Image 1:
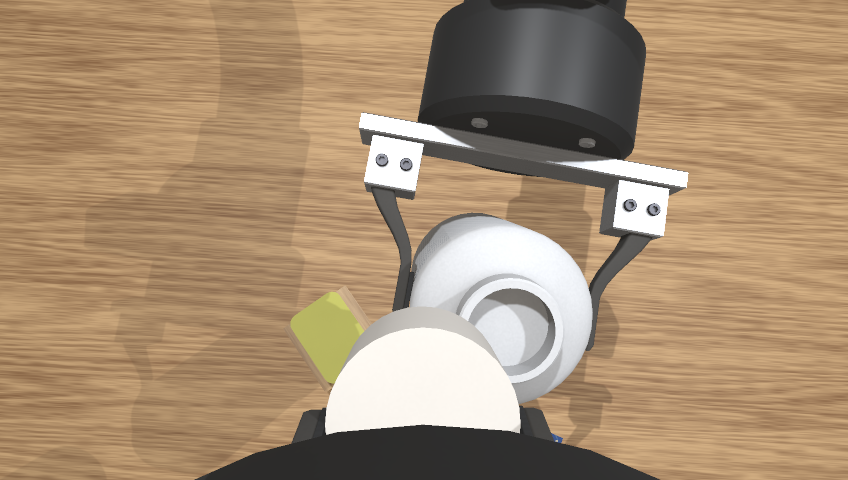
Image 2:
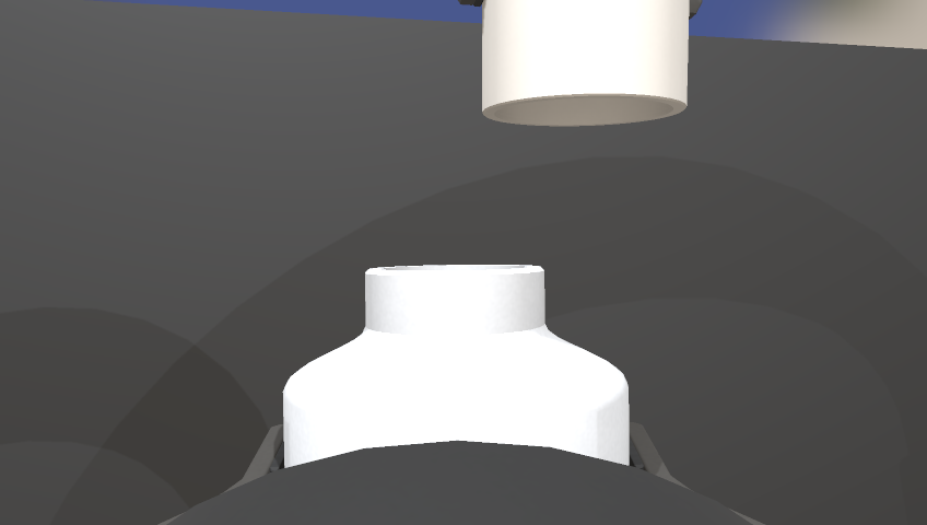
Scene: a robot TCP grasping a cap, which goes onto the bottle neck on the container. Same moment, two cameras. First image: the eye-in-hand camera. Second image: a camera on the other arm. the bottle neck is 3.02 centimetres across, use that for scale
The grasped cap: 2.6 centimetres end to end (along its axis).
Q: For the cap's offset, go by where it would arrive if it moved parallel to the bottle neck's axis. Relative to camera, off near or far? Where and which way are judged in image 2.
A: Far
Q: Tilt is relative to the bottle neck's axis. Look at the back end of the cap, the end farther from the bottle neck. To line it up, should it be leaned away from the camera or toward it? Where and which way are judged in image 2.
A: Away
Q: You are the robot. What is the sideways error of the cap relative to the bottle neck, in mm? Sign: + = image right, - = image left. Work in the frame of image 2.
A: +23 mm
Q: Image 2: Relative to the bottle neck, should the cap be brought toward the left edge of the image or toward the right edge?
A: It should be brought toward the left edge.
